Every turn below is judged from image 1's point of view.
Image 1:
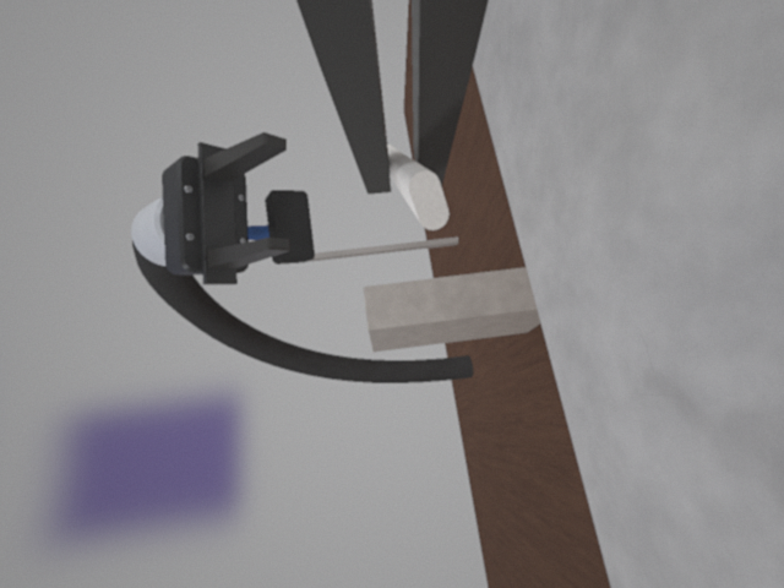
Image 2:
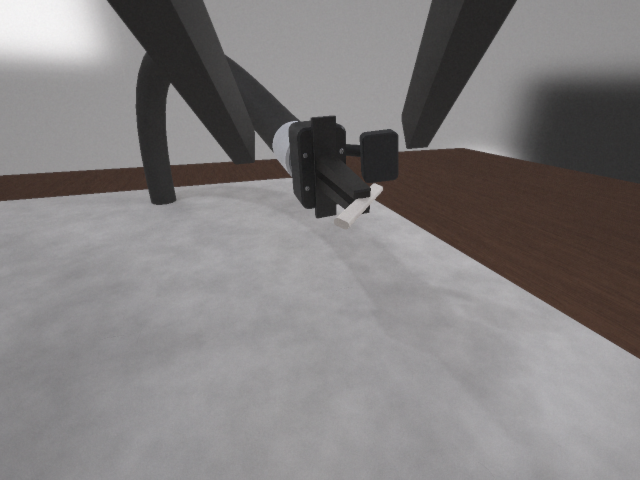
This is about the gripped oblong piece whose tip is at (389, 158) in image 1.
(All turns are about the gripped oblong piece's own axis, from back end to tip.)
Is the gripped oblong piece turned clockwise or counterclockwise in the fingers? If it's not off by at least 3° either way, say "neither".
counterclockwise
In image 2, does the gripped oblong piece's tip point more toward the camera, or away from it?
toward
